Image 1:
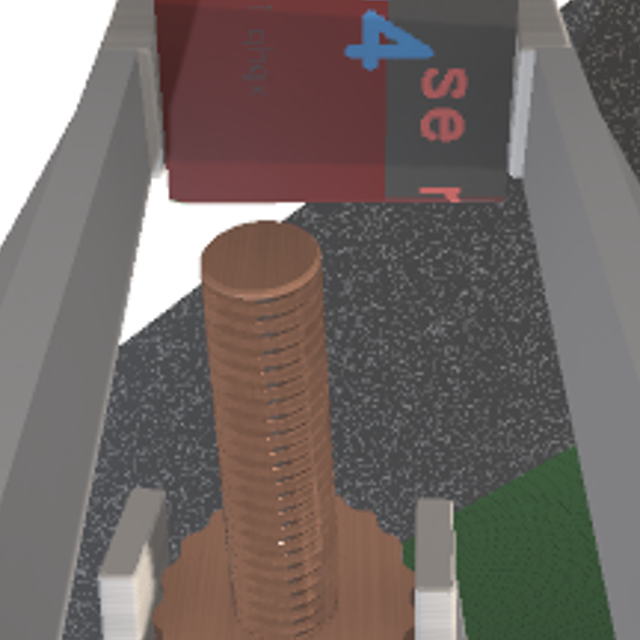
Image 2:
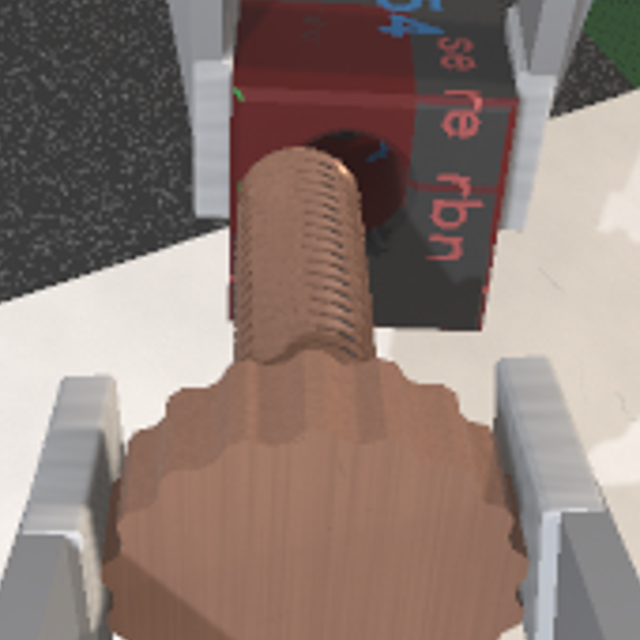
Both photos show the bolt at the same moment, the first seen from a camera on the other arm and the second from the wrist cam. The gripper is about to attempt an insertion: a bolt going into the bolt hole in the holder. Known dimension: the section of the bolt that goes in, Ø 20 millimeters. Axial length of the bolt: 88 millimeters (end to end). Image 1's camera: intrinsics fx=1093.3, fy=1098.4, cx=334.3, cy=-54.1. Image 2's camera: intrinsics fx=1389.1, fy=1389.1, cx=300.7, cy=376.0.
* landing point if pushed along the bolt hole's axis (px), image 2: [299, 148]
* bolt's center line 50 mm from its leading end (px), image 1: [278, 495]
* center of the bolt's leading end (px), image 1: [260, 253]
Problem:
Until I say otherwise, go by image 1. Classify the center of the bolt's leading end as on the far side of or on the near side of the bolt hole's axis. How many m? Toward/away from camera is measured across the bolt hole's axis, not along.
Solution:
near side, 0.008 m
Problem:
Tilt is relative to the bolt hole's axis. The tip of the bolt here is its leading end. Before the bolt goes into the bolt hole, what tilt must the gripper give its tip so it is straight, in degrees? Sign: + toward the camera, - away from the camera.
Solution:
+3°
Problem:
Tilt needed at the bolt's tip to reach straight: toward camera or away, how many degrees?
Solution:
Toward, 3°
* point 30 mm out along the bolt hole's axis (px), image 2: [349, 292]
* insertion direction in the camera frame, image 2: [0.01, -0.64, 0.77]
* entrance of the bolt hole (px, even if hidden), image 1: [314, 139]
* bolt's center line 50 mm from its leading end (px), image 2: [306, 388]
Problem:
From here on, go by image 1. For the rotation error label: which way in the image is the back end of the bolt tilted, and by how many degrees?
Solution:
Right, 2°
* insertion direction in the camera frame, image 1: [0.00, -0.92, -0.39]
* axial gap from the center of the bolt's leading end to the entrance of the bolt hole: 0.016 m
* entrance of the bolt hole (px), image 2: [346, 190]
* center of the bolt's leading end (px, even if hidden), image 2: [298, 198]
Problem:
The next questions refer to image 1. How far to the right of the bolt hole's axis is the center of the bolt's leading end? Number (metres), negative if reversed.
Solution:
-0.009
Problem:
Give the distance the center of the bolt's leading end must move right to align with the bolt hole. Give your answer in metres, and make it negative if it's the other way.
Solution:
0.009
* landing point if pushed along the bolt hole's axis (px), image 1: [256, 169]
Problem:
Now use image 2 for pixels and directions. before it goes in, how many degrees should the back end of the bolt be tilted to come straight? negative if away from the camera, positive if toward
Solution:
-3°
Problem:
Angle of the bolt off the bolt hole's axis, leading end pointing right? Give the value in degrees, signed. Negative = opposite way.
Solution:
-2
